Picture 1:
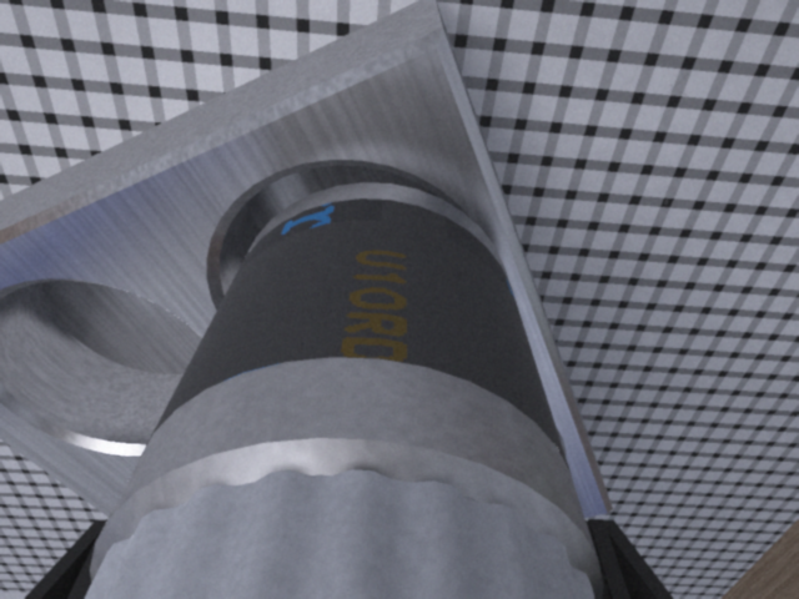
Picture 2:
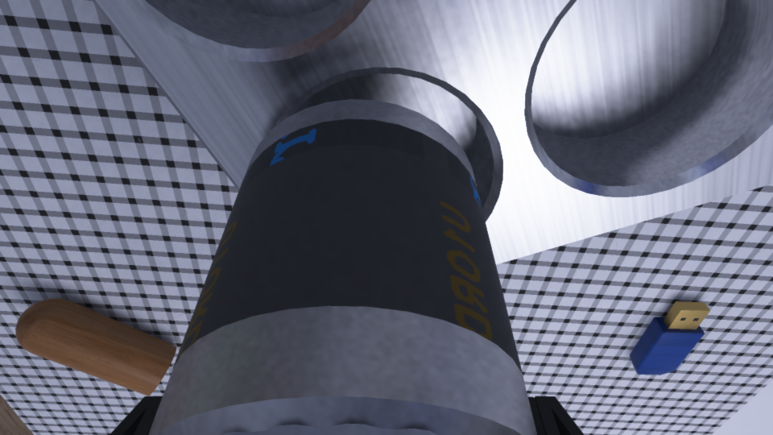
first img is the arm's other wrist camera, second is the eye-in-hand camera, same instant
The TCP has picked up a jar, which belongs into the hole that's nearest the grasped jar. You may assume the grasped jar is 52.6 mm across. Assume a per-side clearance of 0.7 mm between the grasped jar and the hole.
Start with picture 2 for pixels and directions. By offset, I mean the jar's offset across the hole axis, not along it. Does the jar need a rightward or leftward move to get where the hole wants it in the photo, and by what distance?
Rightward, 5.1 mm
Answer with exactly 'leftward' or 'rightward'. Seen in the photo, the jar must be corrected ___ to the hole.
rightward
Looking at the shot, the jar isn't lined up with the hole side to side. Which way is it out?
Left
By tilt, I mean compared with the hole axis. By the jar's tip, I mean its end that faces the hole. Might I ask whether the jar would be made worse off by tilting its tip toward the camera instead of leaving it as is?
Yes
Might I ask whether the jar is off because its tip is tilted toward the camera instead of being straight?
Yes
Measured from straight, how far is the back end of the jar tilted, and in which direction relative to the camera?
6°, away from the camera
